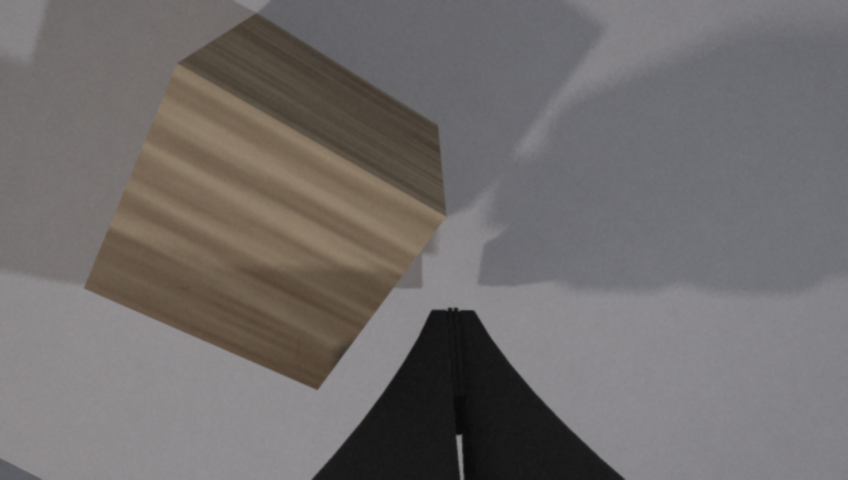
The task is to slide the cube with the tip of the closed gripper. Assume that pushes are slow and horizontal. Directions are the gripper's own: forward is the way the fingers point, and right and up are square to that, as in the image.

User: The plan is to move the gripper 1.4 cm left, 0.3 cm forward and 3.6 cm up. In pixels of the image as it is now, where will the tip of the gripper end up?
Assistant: (393, 185)

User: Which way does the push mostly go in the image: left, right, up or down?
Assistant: up

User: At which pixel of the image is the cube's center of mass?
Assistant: (286, 195)

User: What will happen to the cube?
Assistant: It slides, and turns counterclockwise by about 20° (seen from above).

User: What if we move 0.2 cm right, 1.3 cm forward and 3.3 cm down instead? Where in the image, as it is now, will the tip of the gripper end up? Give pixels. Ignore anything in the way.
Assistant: (450, 376)

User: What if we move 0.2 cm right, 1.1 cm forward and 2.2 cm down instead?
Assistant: (453, 355)

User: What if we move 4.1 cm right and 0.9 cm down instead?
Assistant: (616, 355)
